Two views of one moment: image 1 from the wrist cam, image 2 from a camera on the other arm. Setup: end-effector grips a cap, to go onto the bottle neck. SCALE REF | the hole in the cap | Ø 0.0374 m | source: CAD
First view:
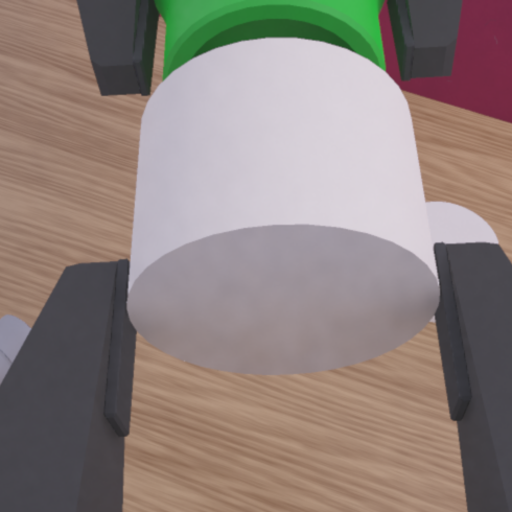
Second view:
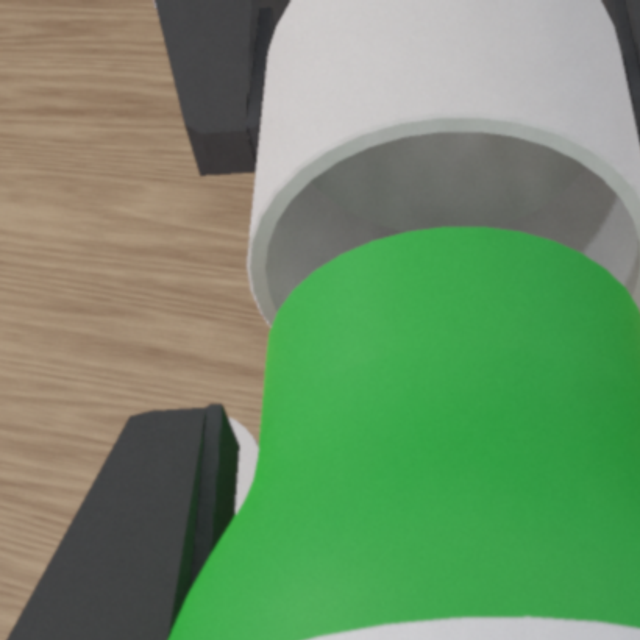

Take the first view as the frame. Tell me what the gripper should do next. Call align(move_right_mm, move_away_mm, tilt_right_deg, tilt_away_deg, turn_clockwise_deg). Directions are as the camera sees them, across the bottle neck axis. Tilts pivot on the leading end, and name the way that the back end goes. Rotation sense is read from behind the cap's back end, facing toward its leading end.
align(0.0, 0.0, 0, 0, 0)
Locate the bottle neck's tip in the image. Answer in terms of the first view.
x=274, y=91
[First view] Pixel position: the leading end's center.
x=276, y=140
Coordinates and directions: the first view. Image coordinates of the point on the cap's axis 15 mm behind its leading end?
x=279, y=220
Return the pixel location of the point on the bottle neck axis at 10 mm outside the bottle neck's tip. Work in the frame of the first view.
x=276, y=139
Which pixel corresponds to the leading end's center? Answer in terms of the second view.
x=453, y=278
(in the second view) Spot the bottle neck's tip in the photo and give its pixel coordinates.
x=456, y=357
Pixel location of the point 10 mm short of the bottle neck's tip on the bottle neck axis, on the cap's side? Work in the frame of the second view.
x=452, y=280
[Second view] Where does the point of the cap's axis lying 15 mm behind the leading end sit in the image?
x=448, y=177
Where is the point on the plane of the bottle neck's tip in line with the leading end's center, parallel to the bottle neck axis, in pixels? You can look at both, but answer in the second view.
x=456, y=357
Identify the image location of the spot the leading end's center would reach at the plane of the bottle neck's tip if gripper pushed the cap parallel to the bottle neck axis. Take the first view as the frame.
x=274, y=91
